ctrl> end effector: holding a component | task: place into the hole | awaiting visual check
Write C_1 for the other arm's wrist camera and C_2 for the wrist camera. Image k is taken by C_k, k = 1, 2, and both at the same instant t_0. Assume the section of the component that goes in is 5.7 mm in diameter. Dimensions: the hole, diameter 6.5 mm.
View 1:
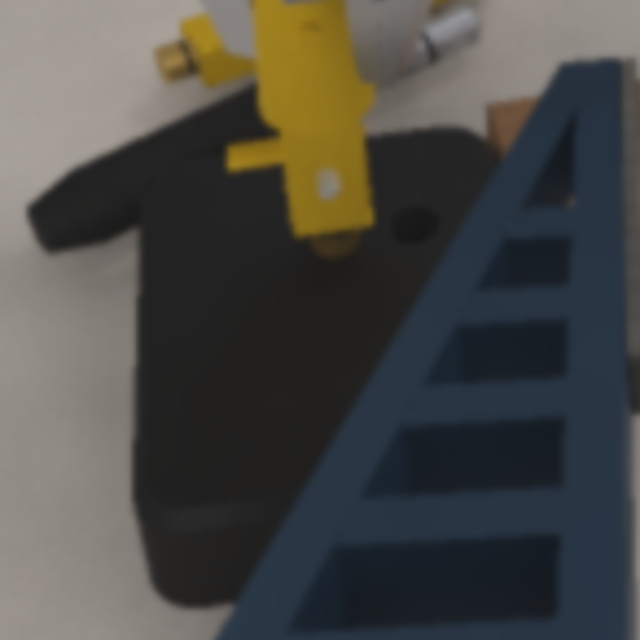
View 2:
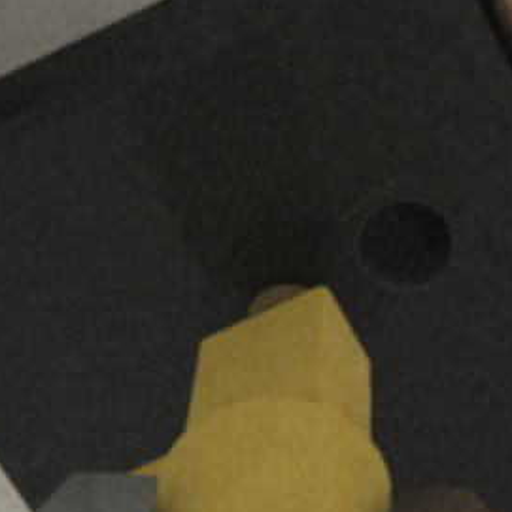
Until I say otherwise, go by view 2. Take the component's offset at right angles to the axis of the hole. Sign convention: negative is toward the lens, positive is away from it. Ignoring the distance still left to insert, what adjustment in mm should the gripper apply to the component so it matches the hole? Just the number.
-5
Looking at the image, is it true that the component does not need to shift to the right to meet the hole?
No
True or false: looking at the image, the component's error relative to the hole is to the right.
False
